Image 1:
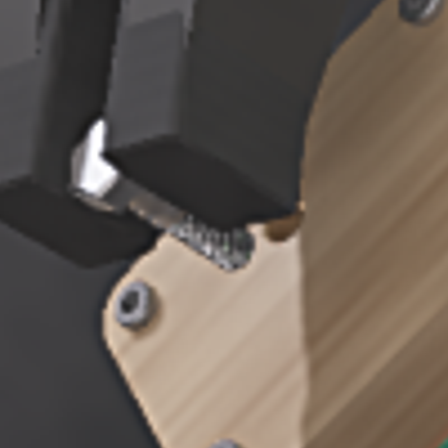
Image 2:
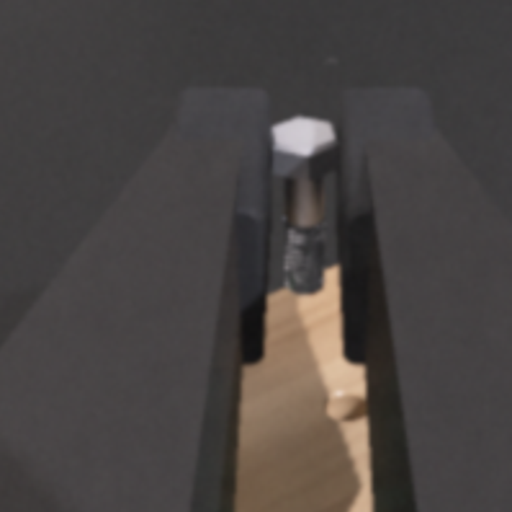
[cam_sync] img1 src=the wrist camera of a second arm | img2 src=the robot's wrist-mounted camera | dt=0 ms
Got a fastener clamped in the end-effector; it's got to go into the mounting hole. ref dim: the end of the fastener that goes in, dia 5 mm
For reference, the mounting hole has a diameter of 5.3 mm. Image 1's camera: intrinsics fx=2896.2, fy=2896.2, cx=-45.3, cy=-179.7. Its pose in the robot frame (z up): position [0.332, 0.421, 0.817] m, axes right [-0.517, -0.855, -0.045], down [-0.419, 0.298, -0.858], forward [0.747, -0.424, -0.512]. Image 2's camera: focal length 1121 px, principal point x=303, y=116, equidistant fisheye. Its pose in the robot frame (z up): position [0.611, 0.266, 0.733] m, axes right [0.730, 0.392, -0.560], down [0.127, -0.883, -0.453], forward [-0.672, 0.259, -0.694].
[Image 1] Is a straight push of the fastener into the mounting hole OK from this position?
Not yet. Shift the fastener 5.3 mm up in the image and 9.9 mm away from the camera. Then push it straight in.

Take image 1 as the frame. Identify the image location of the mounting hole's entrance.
x=282, y=219

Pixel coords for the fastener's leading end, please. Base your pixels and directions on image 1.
x=238, y=251

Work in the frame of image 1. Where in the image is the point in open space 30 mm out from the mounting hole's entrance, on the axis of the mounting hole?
x=92, y=99

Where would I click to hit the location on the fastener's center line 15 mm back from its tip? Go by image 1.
x=142, y=187

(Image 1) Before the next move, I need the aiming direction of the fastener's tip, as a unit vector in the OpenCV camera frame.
[0.69, 0.50, 0.51]

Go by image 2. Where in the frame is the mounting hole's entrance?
x=347, y=405

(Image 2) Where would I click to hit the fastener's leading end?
x=305, y=285

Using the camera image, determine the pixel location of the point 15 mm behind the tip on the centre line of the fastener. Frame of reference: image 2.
x=304, y=182

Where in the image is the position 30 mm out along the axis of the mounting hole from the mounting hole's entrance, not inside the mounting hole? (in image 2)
x=352, y=196

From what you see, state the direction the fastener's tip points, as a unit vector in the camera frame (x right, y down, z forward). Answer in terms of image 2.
[0.01, 0.89, 0.46]

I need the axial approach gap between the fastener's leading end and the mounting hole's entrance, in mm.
11.4

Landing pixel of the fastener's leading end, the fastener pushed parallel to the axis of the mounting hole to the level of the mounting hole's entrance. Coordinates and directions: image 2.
x=305, y=357

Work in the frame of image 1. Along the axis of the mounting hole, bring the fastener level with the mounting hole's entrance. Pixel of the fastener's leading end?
x=310, y=295
